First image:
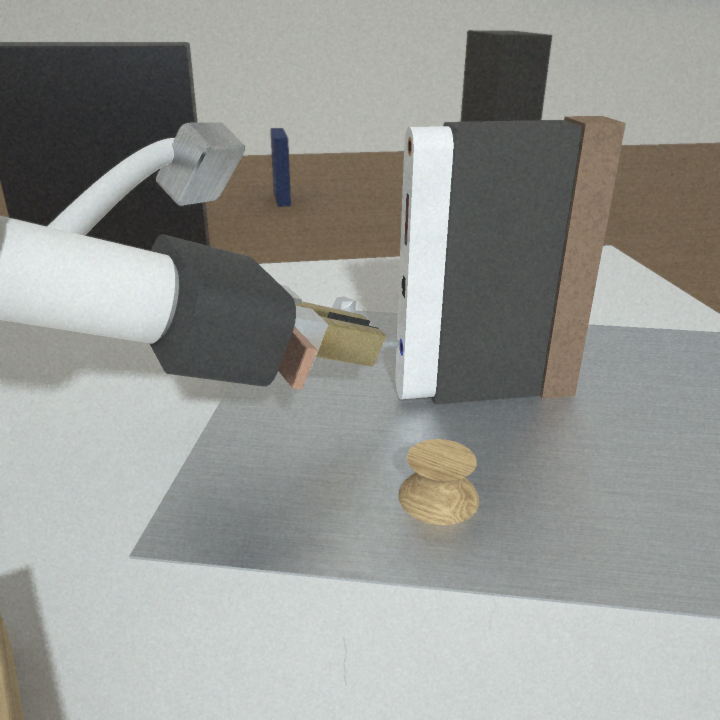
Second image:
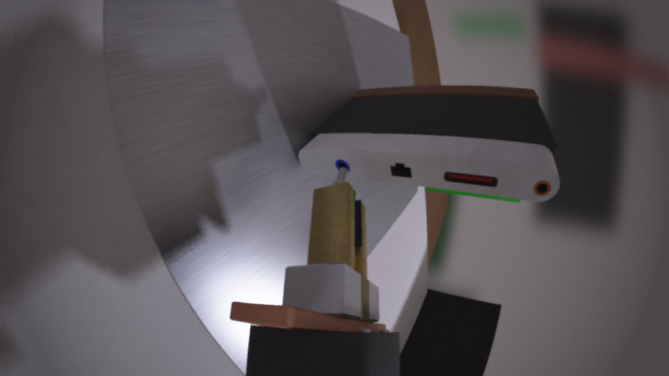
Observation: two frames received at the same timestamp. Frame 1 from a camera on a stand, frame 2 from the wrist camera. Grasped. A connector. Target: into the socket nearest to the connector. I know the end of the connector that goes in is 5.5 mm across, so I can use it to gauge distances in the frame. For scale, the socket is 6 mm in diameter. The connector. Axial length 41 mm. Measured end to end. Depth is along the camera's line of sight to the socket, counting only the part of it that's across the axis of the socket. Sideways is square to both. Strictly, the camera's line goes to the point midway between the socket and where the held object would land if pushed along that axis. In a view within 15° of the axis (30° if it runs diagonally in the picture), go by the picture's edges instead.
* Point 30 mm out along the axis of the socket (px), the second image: (316, 198)
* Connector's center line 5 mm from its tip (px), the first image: (390, 343)
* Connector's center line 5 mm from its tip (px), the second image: (342, 175)
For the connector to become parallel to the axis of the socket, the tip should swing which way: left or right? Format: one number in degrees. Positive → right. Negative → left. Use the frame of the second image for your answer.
21
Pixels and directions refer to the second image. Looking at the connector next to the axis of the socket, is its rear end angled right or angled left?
Right
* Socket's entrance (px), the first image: (401, 347)
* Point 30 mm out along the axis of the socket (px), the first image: (350, 350)
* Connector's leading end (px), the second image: (343, 169)
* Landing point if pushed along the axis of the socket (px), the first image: (401, 343)
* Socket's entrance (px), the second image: (342, 166)
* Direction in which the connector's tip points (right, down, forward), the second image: [0.21, -0.85, 0.48]
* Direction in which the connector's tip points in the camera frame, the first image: [0.86, -0.04, 0.51]
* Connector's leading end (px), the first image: (397, 343)
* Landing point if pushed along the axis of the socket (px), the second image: (345, 166)
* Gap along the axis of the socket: 2.6 mm
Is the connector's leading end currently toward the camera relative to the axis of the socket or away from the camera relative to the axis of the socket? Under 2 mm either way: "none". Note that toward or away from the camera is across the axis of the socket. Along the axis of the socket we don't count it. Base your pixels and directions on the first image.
none
